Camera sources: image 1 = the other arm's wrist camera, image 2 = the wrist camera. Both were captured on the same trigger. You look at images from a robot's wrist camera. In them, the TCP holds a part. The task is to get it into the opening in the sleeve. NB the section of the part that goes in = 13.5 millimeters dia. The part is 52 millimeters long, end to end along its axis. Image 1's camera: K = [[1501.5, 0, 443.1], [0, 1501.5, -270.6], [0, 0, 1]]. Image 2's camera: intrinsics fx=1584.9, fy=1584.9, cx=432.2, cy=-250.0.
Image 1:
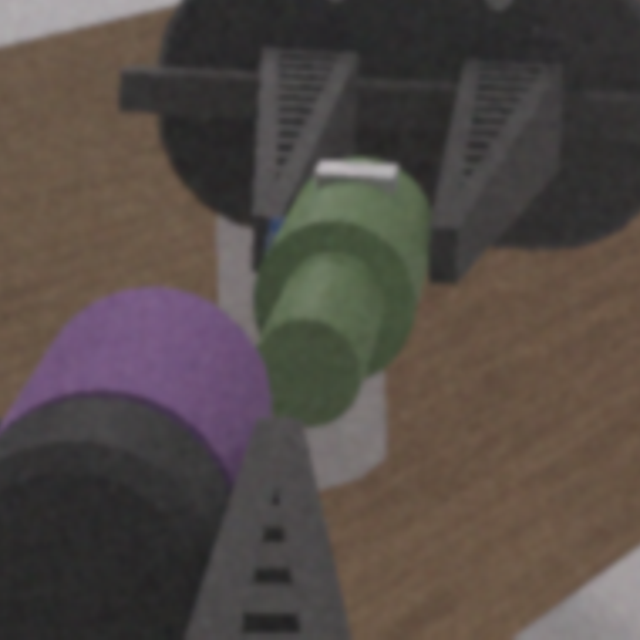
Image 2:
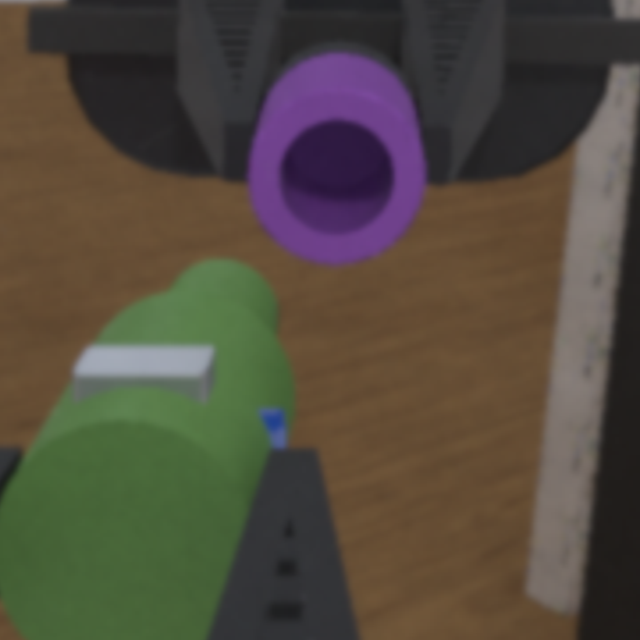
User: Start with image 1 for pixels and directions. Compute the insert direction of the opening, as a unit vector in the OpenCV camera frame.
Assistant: [0.00, 0.00, -1.00]
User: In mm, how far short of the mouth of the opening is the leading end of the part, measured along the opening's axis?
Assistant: 27.2 mm
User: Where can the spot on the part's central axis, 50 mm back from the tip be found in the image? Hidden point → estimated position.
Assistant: [360, 235]
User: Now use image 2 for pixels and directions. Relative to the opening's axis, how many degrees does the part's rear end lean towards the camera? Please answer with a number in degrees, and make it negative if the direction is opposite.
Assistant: -1
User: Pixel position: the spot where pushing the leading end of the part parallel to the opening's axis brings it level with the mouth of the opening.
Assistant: [238, 240]
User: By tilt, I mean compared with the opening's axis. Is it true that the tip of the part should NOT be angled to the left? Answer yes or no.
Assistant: no
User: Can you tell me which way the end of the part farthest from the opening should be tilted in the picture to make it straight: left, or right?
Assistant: Right
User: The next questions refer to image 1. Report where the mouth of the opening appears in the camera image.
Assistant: [153, 404]
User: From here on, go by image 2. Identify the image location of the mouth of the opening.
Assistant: [336, 177]
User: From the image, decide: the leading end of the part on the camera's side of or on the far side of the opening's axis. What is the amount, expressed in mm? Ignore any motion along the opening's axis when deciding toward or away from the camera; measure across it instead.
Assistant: far side, 9.9 mm
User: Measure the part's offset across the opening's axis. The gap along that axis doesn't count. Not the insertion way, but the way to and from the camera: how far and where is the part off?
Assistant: 9.9 mm too far from the camera
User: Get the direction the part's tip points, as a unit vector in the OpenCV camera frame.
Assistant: [0.02, -0.02, 1.00]
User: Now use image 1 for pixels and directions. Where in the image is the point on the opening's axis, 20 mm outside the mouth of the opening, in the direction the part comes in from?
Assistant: [187, 324]
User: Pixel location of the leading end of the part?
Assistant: [306, 373]
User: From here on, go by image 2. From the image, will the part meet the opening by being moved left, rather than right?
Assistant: No
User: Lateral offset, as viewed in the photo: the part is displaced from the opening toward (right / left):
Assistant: Left
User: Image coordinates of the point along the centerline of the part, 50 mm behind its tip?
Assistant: [129, 538]
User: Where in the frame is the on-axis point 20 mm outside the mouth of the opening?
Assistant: [335, 223]
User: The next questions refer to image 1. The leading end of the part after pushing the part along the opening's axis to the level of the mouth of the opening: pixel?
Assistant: [281, 490]
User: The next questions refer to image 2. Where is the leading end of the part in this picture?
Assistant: [221, 315]
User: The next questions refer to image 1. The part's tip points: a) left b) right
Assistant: a
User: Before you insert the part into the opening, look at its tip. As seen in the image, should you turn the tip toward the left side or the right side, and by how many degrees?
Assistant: The right side, 4 degrees
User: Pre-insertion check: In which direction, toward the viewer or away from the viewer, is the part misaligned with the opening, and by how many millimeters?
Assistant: Away from the viewer, 4.4 mm
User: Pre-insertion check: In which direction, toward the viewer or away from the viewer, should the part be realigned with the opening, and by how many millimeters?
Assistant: Toward the viewer, 4.4 mm
